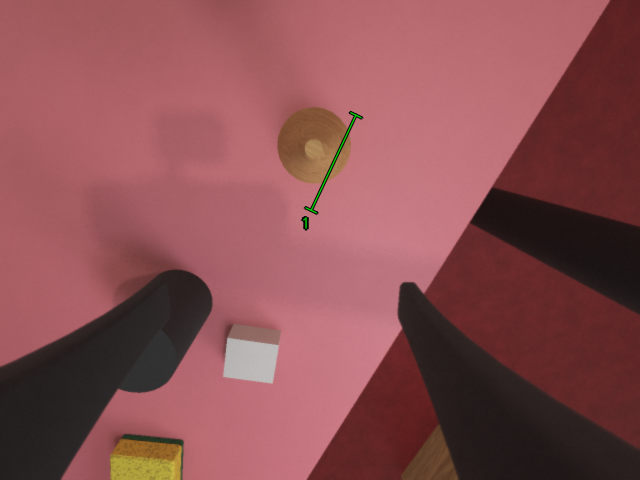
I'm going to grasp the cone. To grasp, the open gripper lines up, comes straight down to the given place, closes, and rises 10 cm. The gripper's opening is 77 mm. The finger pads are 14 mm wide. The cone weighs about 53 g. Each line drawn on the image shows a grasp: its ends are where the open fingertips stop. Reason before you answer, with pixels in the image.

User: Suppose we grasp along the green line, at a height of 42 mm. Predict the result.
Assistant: Open fingertips: (311, 210) and (355, 115)
Way in: clear.
The fingers overlap it by 15 mm from their tips.
They meet a corner or a slope.
That's too steep for friction to hold.
Answer: It slips out as the fingers close.
